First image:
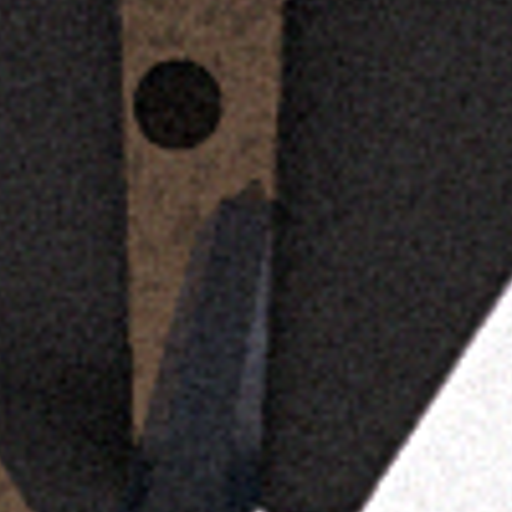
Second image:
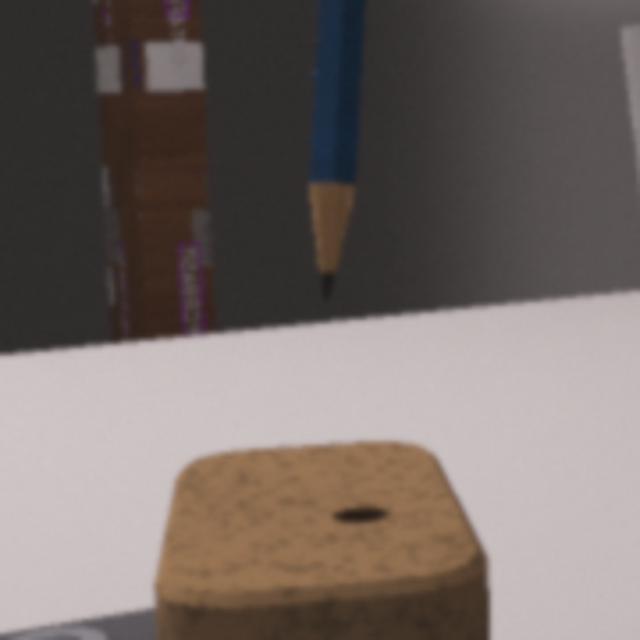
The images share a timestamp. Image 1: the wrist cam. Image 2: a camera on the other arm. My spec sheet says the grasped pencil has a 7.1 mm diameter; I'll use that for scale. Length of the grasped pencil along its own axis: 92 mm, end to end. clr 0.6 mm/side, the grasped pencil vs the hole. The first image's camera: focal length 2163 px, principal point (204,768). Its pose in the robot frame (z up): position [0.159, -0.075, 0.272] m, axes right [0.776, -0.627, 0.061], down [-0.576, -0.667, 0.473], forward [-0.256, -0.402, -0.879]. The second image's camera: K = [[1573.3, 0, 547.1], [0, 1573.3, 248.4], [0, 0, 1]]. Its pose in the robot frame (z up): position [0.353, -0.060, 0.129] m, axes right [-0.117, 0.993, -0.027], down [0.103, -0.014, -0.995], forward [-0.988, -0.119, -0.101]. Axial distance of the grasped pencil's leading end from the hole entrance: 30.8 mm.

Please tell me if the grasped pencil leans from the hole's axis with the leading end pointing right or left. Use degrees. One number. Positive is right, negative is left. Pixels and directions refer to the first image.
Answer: 8
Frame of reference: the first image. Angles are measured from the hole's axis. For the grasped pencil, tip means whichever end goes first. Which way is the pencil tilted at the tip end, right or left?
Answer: Right
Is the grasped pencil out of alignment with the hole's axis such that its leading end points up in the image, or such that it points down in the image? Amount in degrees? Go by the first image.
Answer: 1 degree up
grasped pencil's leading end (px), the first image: (255,183)
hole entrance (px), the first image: (177,105)
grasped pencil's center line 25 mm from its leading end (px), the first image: (236,279)
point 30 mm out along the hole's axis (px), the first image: (196,183)
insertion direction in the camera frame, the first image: [-0.06, -0.47, 0.88]
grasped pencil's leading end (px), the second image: (326,301)
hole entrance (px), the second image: (361,514)
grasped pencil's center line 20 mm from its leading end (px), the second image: (334,154)
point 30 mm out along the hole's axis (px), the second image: (353,303)
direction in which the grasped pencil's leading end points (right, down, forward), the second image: [-0.05, 1.00, -0.01]
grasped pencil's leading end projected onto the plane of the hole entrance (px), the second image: (335,521)
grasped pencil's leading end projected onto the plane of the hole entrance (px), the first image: (228,104)
